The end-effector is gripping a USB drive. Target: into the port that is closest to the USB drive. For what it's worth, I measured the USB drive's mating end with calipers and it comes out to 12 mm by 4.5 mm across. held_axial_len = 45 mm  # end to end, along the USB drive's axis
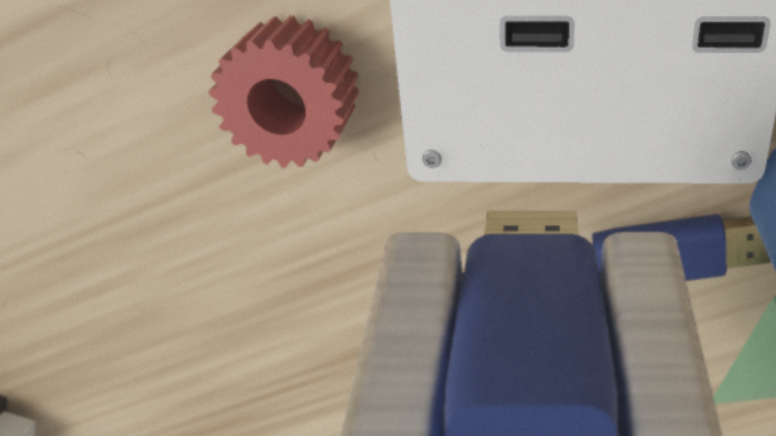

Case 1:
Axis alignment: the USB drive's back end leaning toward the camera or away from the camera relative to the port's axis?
toward

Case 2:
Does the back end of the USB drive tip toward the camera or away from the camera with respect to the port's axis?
toward

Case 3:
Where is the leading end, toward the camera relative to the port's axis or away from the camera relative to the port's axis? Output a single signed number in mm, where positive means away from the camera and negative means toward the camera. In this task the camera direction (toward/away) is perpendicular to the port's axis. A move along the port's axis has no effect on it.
7.3

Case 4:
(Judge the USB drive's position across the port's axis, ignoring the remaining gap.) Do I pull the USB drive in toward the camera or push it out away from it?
Pull it in toward the camera, 7.3 mm.

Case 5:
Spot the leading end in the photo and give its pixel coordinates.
(531, 225)

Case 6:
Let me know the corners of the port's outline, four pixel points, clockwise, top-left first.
(504, 20), (569, 21), (568, 47), (505, 46)

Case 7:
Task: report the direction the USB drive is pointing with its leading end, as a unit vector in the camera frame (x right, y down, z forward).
[0.00, -0.54, 0.84]

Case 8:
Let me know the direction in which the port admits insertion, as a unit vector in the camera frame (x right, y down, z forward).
[0.02, -0.59, 0.80]

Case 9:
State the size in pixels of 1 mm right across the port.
5.2

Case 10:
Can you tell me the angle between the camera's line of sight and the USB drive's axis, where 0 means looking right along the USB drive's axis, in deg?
25°

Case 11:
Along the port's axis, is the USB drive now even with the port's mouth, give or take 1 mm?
no

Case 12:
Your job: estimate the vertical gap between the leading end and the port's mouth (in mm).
61.4 mm

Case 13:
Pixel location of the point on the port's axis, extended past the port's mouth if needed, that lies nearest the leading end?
(532, 176)

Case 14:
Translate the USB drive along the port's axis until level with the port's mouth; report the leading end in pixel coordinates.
(536, 71)
